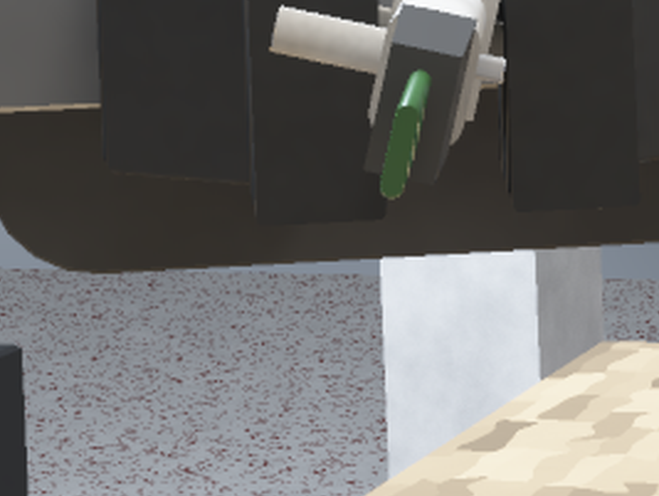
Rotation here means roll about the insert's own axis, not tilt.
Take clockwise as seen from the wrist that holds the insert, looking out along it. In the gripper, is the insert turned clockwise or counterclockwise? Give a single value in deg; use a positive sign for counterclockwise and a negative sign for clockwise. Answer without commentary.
15
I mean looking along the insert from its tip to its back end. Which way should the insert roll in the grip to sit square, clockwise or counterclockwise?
Counterclockwise
